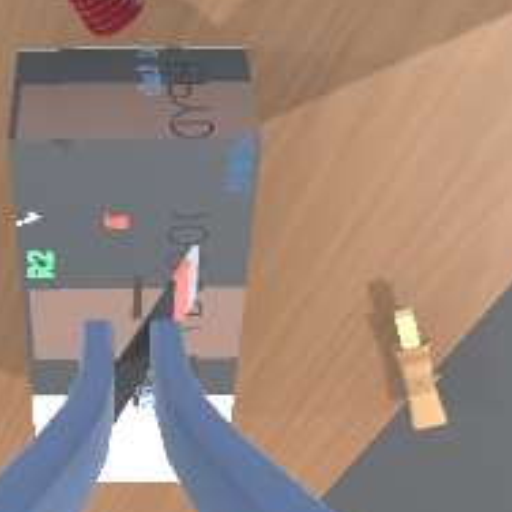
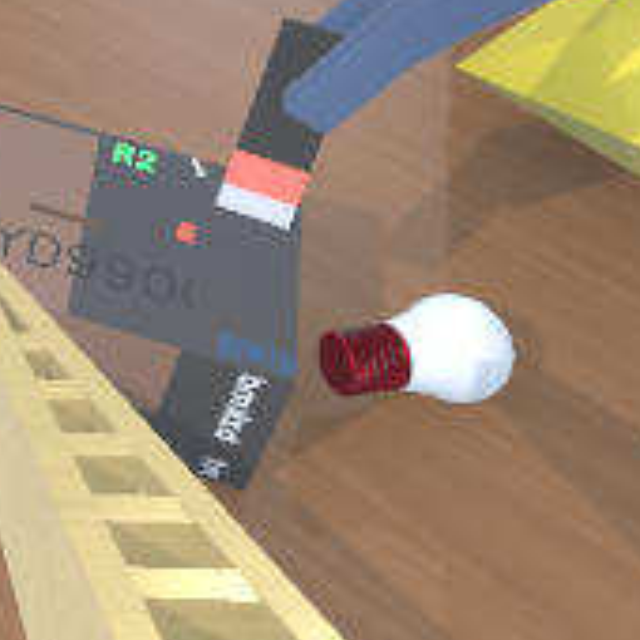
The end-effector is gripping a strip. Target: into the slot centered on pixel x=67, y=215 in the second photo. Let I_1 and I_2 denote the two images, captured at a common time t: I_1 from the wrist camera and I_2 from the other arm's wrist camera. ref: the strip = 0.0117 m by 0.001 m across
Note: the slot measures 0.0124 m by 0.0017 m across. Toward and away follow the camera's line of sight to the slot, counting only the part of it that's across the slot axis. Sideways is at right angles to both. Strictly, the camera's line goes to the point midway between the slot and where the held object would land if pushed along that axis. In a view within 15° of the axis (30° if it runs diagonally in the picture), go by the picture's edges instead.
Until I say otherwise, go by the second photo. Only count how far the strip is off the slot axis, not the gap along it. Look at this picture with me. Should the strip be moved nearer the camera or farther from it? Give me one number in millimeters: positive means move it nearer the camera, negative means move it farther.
-5.6 mm
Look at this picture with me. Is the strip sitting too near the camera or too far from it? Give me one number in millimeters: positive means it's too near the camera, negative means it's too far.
+5.6 mm
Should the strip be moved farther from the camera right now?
Yes
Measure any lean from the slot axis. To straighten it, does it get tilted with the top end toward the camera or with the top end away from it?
Top toward
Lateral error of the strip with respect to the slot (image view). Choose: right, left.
Right
